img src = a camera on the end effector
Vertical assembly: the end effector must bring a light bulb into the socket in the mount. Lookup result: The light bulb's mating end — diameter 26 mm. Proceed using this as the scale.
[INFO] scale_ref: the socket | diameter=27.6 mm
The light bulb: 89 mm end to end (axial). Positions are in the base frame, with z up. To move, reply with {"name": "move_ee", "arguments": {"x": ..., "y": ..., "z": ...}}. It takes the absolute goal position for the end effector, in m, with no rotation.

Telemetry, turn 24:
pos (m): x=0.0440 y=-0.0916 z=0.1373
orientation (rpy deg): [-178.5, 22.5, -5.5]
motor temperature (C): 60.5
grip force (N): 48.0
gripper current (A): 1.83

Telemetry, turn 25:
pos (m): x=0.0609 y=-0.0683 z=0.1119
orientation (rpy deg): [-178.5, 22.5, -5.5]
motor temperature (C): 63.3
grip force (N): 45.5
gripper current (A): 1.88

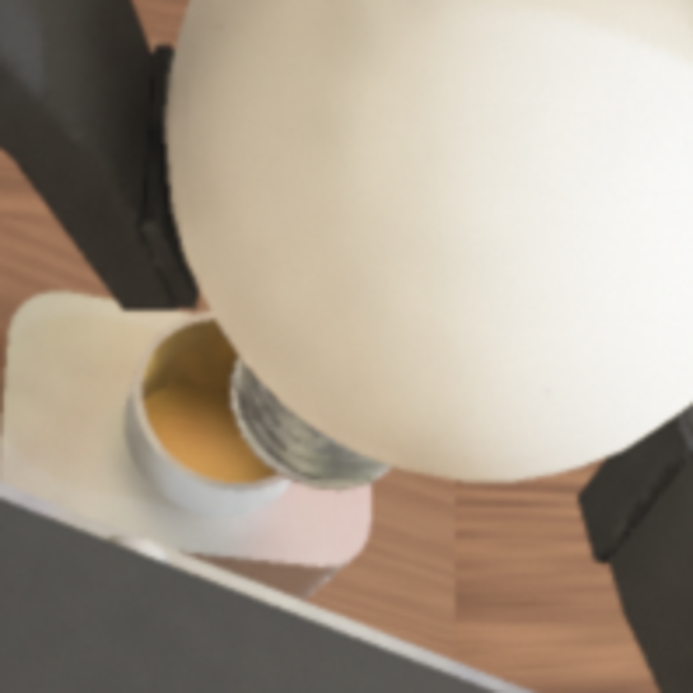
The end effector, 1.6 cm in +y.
{"name": "move_ee", "arguments": {"x": 0.0609, "y": -0.0523, "z": 0.1119}}

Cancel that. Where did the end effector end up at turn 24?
x=0.0440 y=-0.0916 z=0.1373
